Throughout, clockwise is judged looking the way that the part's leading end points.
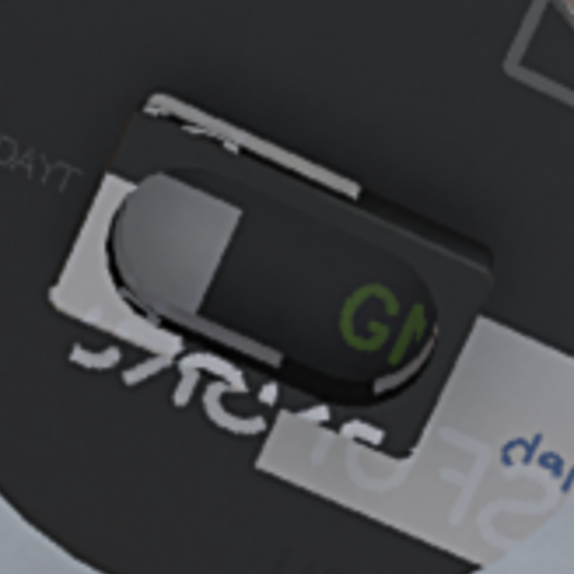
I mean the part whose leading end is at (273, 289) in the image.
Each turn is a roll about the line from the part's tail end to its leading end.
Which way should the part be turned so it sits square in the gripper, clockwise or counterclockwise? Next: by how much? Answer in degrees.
19° clockwise
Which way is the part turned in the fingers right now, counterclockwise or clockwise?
counterclockwise
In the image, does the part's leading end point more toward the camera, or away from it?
toward
